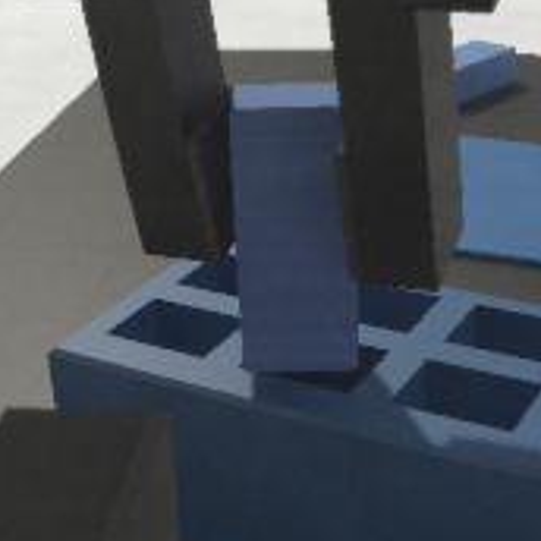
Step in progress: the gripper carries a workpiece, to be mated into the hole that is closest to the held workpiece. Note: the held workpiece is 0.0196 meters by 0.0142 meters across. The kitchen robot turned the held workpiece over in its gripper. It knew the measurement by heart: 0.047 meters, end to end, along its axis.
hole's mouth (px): (314, 358)
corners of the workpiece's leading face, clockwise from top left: (250, 338), (352, 335), (354, 370), (248, 373)
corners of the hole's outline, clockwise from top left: (236, 366), (283, 326), (391, 350), (349, 394)
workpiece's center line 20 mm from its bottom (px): (297, 249)

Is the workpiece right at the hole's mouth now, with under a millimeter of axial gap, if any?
no
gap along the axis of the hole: 3 mm
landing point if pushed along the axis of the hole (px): (302, 366)
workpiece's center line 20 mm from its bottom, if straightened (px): (297, 249)

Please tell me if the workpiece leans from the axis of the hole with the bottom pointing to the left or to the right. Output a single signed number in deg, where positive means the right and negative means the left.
0

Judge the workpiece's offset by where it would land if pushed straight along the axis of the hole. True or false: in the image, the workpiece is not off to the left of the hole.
False

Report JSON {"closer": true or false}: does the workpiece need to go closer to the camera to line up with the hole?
{"closer": false}

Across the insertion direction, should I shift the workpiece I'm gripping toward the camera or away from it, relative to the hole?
I should shift it away from the camera.

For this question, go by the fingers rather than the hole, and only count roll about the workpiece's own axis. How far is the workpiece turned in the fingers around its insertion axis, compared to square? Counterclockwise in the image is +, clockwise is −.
21°

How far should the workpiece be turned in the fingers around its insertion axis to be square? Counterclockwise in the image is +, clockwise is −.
-21°

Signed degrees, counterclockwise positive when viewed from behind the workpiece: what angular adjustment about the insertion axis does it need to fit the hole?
-28
